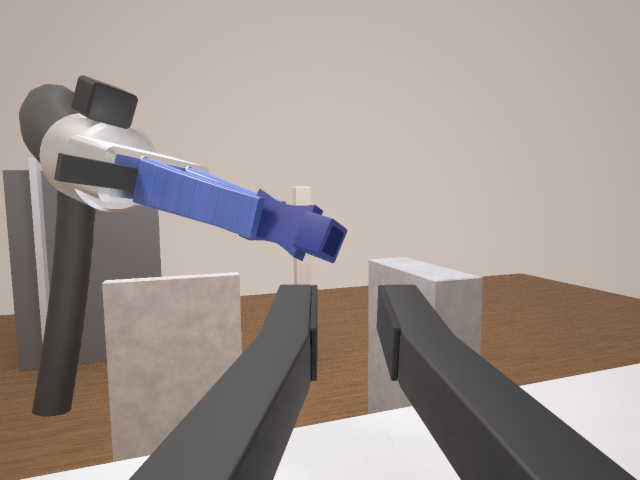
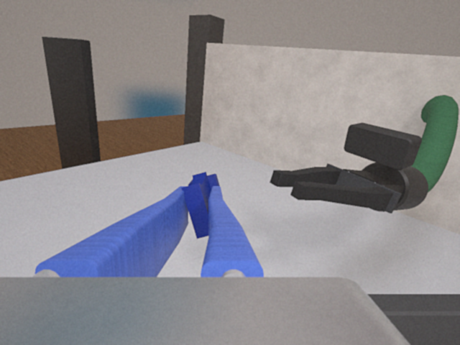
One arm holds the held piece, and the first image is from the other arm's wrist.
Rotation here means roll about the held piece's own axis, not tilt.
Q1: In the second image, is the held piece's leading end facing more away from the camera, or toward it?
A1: Away
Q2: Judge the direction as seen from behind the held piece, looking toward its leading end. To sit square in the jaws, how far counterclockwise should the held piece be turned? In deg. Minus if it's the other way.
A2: -15
